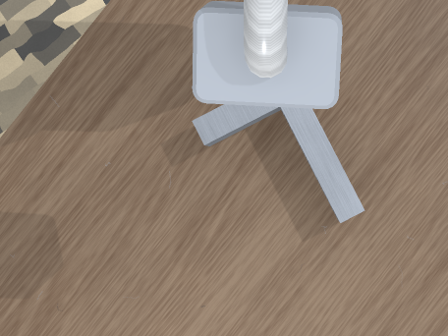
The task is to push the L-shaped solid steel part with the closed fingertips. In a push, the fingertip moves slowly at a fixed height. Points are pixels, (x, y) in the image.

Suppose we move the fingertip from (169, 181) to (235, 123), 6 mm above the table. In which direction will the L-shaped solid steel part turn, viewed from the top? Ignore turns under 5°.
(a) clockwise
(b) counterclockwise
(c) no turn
a
